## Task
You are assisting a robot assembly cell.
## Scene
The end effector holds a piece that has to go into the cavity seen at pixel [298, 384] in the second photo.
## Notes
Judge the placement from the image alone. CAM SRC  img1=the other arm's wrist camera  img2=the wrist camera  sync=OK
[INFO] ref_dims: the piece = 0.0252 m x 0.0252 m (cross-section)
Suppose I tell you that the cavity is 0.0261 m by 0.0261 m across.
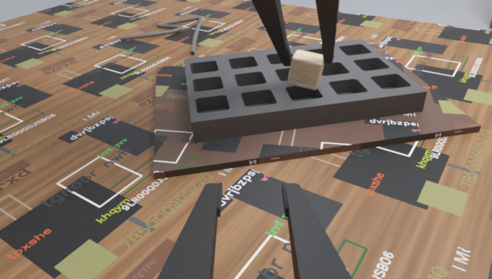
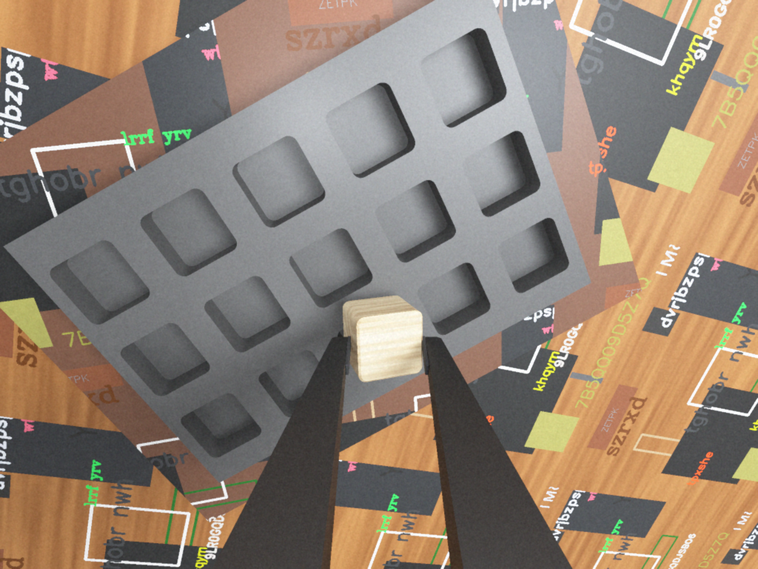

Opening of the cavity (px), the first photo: (258, 98)
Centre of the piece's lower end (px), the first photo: (303, 82)
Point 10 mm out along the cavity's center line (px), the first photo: (258, 86)
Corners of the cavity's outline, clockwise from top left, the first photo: (240, 92), (270, 89), (277, 103), (245, 107)
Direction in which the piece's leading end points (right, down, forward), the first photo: [-0.13, 0.85, 0.52]
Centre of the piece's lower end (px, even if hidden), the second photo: (373, 326)
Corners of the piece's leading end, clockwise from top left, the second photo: (343, 302), (399, 296), (400, 349), (346, 357)
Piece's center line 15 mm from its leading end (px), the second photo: (384, 339)
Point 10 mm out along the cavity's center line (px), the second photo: (298, 397)
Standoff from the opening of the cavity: 5 mm
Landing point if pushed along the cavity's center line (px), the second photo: (371, 322)
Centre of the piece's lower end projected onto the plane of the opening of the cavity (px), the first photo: (303, 87)

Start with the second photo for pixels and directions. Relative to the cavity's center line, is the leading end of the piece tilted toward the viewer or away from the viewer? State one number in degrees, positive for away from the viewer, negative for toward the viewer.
5

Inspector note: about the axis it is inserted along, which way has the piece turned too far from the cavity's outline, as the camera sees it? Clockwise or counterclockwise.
clockwise

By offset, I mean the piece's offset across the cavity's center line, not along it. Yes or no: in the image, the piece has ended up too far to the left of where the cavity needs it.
No

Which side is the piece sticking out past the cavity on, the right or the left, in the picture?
right

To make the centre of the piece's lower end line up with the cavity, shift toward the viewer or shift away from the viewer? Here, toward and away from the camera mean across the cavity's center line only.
Away

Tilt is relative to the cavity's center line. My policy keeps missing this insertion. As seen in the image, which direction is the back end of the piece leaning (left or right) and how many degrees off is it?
Right, 10 degrees
